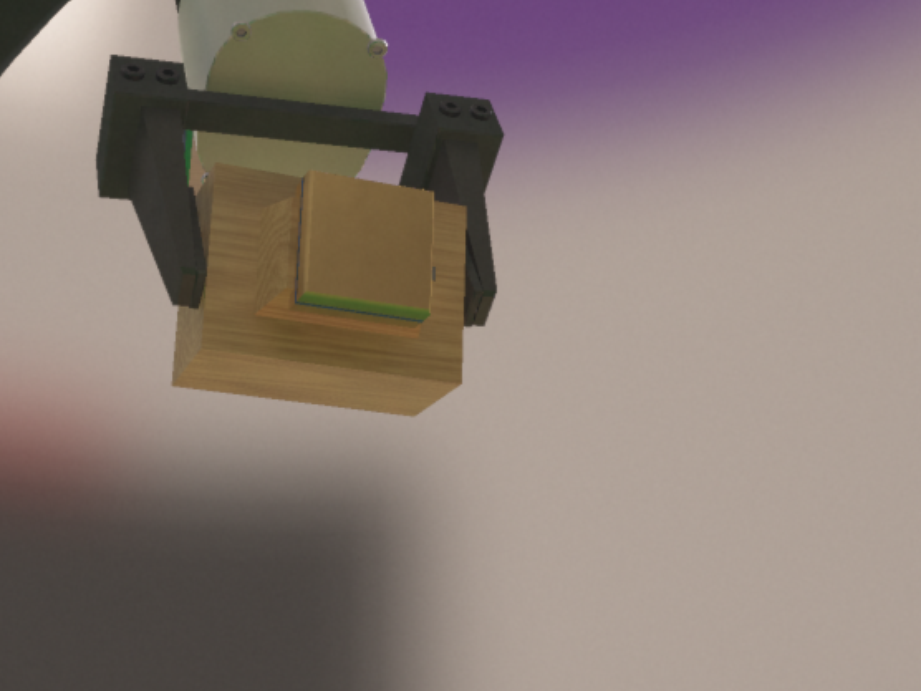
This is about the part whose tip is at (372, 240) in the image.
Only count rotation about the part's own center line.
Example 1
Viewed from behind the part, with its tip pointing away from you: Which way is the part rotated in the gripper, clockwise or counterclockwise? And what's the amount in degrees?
4 degrees counterclockwise

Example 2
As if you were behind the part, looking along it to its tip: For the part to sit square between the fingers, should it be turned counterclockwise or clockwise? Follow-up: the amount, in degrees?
4 degrees clockwise

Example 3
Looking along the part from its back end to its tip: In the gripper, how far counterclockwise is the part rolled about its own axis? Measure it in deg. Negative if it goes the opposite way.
4

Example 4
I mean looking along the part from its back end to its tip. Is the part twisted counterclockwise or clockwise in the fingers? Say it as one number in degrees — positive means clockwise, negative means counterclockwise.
-4
